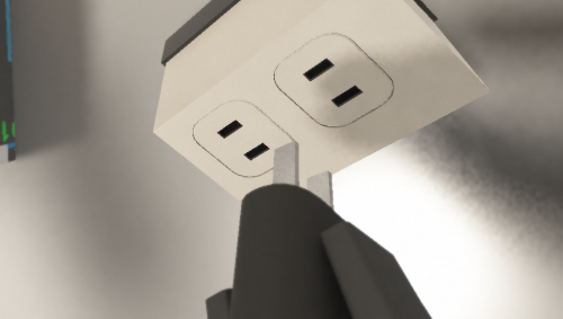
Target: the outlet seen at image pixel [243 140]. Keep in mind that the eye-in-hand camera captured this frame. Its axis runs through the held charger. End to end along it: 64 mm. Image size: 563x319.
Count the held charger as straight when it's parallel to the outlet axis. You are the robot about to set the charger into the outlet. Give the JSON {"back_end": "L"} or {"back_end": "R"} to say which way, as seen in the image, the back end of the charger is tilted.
{"back_end": "L"}

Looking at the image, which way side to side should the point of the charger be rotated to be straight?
Left

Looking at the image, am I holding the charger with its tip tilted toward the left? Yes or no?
No

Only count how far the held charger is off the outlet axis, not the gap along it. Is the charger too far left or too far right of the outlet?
right

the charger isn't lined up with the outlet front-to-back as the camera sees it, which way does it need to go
back, away from the camera

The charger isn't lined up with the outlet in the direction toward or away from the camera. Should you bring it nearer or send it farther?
Farther

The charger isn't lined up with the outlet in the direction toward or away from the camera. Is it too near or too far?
Too near

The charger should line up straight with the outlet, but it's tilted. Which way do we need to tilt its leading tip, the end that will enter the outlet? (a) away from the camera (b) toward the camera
a

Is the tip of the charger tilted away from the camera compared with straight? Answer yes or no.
no
